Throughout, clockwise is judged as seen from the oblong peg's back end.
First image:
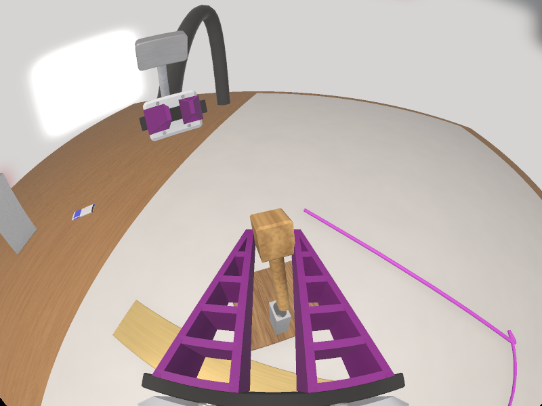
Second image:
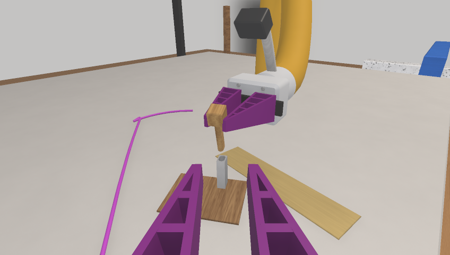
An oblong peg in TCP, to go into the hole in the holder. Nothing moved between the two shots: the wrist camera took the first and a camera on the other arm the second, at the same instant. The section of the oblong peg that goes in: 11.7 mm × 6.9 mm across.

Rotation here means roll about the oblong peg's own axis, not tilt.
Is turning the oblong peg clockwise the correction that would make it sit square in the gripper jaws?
Yes
